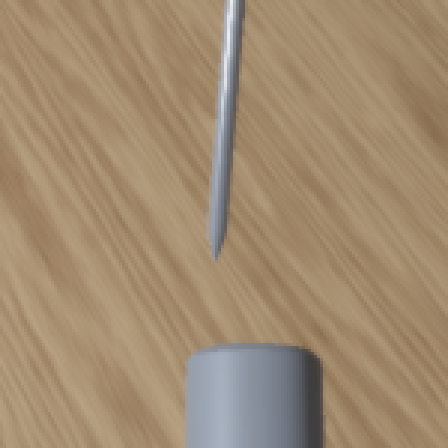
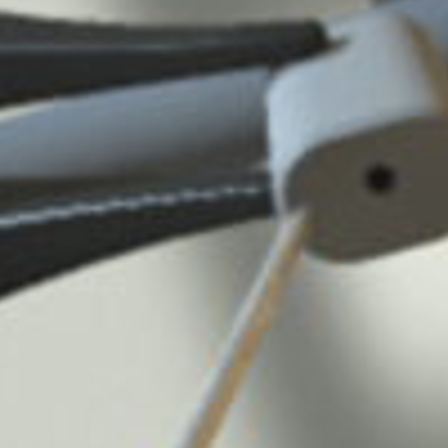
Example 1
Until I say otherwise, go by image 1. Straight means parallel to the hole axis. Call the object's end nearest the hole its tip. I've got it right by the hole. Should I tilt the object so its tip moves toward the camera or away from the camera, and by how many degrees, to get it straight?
Tip toward the camera, 18°
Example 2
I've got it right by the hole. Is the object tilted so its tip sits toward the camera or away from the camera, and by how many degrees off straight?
Tip away from the camera, 18°
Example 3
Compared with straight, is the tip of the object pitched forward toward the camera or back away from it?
The tip is pitched back away from the camera.
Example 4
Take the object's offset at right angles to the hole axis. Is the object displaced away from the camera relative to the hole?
No
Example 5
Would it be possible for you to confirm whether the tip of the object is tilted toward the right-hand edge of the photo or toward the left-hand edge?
It is tilted toward the left-hand edge.
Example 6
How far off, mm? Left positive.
3.3 mm
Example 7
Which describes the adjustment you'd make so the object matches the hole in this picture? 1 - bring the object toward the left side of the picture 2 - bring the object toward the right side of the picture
2
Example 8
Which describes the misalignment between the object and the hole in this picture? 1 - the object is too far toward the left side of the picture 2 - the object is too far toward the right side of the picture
1
